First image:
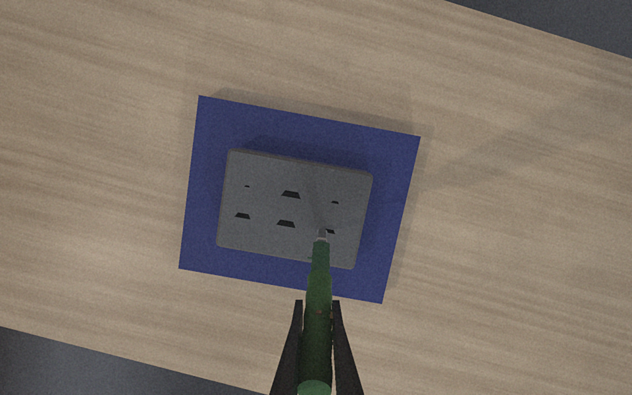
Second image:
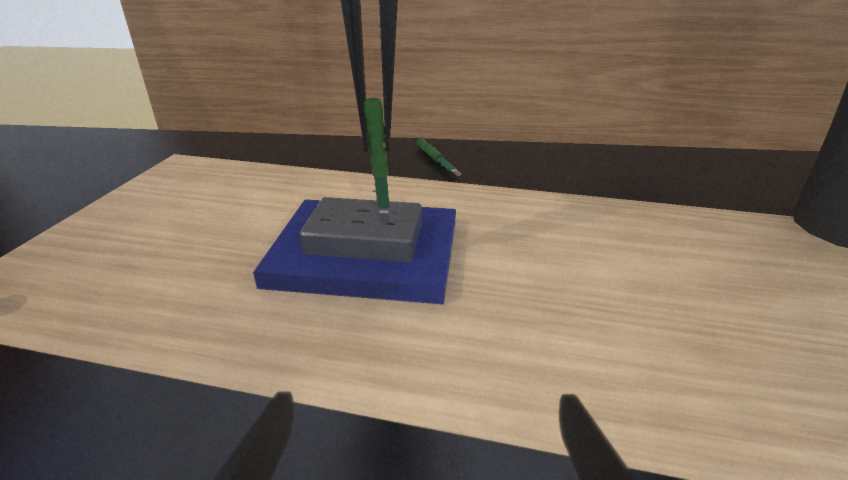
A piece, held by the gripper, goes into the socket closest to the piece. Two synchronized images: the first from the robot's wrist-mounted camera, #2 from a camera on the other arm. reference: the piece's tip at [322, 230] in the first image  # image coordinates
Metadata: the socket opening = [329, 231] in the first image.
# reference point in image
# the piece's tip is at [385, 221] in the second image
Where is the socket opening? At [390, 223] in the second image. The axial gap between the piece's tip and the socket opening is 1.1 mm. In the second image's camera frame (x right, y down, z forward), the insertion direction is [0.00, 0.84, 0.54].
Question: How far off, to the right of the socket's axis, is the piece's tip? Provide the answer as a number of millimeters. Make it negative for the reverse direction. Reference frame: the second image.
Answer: -3

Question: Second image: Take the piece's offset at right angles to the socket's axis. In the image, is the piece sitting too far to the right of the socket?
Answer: No

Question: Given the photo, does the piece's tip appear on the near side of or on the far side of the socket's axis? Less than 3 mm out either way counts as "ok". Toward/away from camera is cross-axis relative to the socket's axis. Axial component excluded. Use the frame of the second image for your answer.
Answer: ok

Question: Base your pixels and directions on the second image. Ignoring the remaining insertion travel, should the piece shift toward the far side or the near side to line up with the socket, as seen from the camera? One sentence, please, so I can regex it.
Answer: It should shift toward the near side.

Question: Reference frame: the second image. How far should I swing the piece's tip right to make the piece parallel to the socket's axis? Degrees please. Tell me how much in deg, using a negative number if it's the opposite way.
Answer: -2

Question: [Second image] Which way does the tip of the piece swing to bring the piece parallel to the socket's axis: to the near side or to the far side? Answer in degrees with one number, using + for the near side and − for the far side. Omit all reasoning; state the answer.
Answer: 13

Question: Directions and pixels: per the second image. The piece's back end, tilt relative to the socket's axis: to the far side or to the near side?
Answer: Near side
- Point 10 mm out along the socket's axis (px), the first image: [330, 237]
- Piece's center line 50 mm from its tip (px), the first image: [318, 303]
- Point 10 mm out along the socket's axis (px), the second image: [390, 209]
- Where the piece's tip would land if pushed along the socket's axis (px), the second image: [385, 223]
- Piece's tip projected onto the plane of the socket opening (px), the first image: [322, 229]

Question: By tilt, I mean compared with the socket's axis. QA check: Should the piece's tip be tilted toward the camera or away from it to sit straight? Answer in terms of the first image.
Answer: The tip should be tilted 13° away from the camera.

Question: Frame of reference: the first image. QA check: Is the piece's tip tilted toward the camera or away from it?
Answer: The tip is tilted 13° toward the camera.
